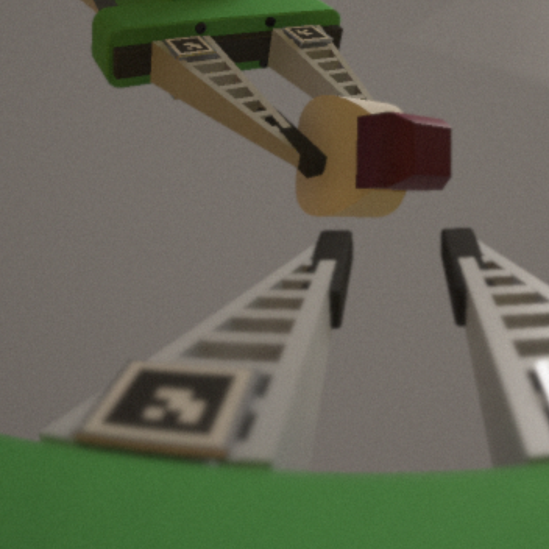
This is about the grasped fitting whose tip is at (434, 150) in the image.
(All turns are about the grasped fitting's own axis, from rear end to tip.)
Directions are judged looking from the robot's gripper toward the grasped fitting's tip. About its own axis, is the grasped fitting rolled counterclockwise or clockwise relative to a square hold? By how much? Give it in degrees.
counterclockwise, 15°
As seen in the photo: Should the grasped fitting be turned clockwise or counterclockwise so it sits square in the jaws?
counterclockwise
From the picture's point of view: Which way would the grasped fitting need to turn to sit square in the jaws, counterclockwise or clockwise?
counterclockwise
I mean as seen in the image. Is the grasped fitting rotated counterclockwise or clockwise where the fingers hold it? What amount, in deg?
clockwise, 15°
